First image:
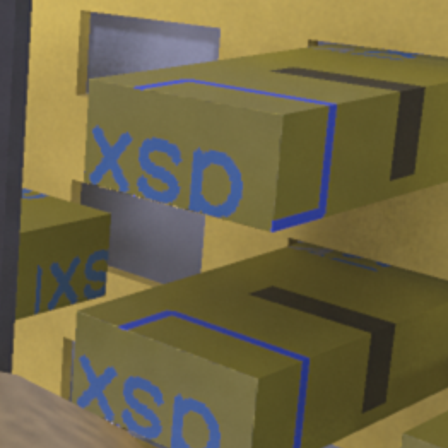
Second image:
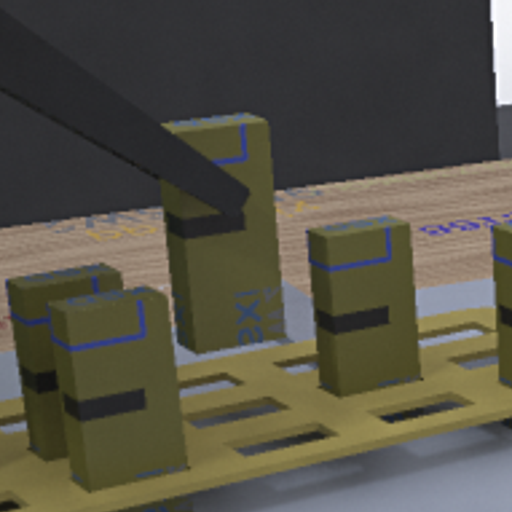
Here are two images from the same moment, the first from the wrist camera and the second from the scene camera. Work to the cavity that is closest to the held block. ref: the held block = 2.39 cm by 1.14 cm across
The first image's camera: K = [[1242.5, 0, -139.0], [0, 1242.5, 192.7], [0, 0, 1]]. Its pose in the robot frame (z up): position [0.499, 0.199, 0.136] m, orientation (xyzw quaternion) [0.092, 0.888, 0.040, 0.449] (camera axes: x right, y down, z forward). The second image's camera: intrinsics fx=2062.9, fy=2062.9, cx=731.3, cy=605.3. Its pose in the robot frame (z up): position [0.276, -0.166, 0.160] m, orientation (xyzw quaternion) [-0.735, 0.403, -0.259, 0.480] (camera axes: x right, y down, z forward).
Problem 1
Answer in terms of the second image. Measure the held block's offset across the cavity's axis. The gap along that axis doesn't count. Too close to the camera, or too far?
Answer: Too close.
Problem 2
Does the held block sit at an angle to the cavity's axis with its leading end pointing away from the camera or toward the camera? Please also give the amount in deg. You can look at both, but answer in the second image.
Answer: 1° away
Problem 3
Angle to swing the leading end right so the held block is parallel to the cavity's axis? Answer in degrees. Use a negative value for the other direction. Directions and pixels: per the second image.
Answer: 1
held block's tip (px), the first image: [43, 233]
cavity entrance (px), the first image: [132, 237]
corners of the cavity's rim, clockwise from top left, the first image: [71, 179], [205, 215], [198, 302], [67, 258]
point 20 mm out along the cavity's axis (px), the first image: [38, 262]
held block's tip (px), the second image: [232, 340]
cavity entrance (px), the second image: [234, 412]
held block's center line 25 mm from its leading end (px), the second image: [222, 241]
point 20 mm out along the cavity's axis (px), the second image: [226, 335]
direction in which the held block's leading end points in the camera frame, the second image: [-0.01, 0.91, 0.42]
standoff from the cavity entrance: 19.9 mm
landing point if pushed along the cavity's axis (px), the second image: [240, 416]
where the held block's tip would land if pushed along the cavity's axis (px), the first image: [137, 210]
